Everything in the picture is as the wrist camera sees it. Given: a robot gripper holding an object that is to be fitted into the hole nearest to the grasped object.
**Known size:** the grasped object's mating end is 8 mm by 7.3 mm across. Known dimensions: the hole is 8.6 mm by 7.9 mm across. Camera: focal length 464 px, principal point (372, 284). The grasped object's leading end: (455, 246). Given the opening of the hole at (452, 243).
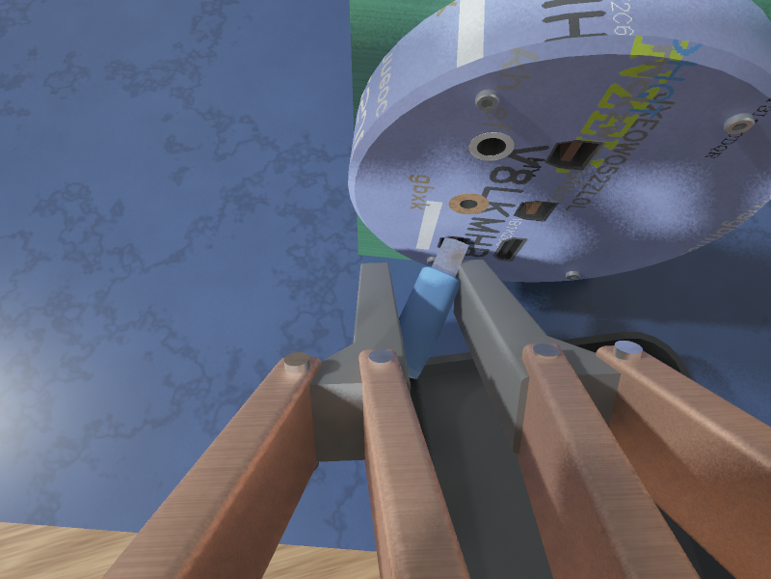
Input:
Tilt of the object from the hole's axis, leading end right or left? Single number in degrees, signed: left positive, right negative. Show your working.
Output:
Leading end at (455, 246)
30 mm back along its center line: (415, 333)
If it were straight, that would be at (450, 343)
The difference has a component of 35.1 px left
At about 3.65 px/mm, that's 35.1 / 3.65 = 9.6 mm
Its tail end leans asin(9.6 / 30) = 19° that way, so its leading end points right
Answer: -19
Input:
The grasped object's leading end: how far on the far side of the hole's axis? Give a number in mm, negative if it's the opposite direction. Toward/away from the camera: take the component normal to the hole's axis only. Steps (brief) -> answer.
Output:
Leading end at (455, 246), hole at (452, 243)
Gap along the axis ≈ 2.9 mm
Pushed straight in, it lands at (455, 237)
Its miss has a component of 6.4 px towards the camera
Scale that way ≈ 1.5 px/mm
Offset = 6.4 / 1.5 = 4.3 mm
Answer: -4.3
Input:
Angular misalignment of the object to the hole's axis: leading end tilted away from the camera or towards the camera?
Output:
away
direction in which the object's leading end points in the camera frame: [0.42, -0.84, 0.34]
